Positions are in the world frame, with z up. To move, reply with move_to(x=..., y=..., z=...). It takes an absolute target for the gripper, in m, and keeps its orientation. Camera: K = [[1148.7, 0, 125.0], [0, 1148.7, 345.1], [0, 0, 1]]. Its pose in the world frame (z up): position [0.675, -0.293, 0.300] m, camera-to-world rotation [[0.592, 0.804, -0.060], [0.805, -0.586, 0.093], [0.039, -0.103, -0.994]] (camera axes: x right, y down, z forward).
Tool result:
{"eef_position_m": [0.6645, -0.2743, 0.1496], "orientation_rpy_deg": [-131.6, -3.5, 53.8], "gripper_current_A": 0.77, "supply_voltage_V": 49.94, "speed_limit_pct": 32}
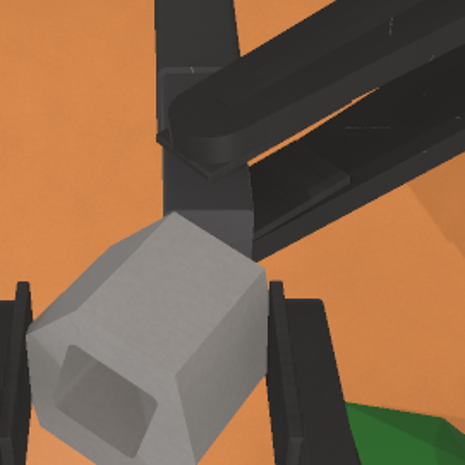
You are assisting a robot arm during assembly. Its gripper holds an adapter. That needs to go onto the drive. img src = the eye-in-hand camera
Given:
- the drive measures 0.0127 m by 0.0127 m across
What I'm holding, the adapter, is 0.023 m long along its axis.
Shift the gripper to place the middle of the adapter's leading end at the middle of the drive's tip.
move_to(x=0.6589, y=-0.2664, z=0.1402)
